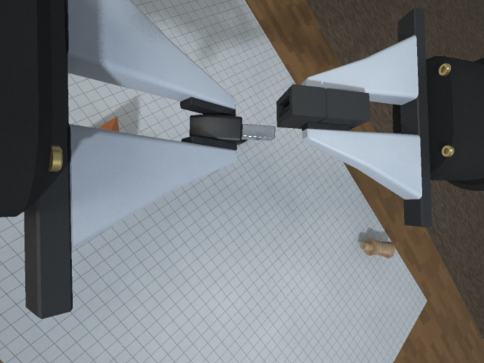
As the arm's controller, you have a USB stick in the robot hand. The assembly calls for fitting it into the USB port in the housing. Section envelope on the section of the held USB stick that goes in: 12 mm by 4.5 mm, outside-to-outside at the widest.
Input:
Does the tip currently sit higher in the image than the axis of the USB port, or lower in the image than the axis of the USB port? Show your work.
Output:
Tip at (273, 134), USB port at (283, 107)
Gap along the axis ≈ 4.2 mm
Pushed straight in, it lands at (283, 134)
Its miss has a component of 27.4 px toward the bottom of the picture
Scale that way ≈ 2.68 px/mm
Offset = 27.4 / 2.68 = 10.2 mm
So: Lower
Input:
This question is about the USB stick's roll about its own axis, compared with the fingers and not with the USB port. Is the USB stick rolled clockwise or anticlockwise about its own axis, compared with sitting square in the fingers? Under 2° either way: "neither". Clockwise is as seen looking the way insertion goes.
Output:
Clockwise
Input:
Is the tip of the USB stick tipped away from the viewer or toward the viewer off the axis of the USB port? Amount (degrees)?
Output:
Toward, 10°
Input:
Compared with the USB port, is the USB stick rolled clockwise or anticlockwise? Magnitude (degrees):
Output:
Clockwise, 8°
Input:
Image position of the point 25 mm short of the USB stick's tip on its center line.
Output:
(205, 129)
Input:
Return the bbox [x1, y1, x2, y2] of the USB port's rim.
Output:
[278, 94, 289, 118]
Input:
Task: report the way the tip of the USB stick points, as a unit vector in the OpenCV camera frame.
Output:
[0.98, 0.04, 0.19]
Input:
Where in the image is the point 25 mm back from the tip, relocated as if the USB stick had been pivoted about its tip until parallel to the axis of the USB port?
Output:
(205, 130)
